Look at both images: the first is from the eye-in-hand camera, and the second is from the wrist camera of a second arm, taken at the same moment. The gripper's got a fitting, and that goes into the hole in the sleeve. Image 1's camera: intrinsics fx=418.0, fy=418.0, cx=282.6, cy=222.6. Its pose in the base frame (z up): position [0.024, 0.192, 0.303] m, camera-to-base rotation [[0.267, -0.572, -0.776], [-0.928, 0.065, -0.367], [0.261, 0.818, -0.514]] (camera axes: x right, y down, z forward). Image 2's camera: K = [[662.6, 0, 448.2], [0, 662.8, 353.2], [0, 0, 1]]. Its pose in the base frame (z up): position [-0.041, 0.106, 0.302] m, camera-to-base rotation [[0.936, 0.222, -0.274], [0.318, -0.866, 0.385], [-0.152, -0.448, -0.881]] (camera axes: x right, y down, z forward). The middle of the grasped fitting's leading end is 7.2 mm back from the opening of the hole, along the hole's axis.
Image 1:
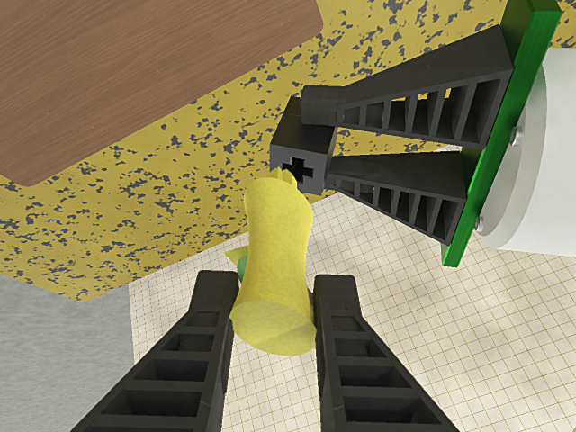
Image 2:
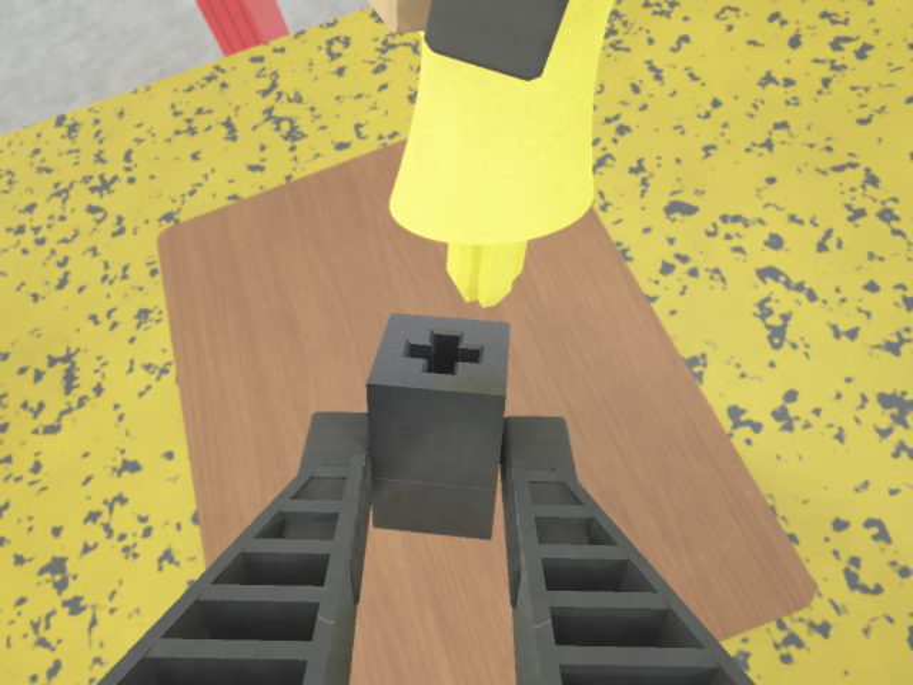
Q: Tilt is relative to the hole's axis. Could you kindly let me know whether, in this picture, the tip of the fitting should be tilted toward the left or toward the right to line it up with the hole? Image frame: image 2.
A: The tip should be tilted toward the right.
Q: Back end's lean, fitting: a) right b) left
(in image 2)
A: a
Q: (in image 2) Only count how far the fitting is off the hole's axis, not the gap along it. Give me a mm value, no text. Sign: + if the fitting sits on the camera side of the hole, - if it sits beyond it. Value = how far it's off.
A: -3
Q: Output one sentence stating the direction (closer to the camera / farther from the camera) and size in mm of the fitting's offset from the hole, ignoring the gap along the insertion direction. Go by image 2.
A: The fitting is 3 mm farther from the camera.
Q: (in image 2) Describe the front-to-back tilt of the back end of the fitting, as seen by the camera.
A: Leaning toward the camera
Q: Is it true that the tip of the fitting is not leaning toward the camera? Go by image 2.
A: Yes
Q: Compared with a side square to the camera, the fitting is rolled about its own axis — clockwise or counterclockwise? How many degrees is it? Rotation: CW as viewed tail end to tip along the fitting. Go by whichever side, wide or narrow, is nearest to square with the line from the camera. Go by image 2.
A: 28° counterclockwise
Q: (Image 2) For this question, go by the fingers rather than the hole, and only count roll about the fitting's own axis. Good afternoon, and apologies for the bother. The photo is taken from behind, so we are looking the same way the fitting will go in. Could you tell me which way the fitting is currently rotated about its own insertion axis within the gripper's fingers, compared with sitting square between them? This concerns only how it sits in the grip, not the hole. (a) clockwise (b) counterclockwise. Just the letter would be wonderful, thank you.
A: b
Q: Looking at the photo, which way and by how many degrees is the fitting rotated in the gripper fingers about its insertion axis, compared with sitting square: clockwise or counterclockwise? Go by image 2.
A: counterclockwise, 28°
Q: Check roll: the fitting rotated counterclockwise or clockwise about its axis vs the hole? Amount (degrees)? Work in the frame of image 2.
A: 28° counterclockwise
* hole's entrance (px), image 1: [296, 171]
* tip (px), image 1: [280, 174]
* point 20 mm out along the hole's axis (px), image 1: [280, 218]
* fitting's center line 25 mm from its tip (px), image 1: [278, 239]
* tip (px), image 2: [481, 293]
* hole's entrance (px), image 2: [443, 350]
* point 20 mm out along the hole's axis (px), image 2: [448, 207]
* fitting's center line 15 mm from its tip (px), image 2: [494, 196]
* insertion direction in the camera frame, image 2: [-0.03, 0.83, 0.56]
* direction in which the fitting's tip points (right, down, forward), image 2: [-0.06, 0.67, 0.74]
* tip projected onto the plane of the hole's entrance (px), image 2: [478, 340]
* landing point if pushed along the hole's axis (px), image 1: [286, 158]
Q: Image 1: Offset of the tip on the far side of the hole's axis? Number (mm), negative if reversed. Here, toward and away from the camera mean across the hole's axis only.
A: -4
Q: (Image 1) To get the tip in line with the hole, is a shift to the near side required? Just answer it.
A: no
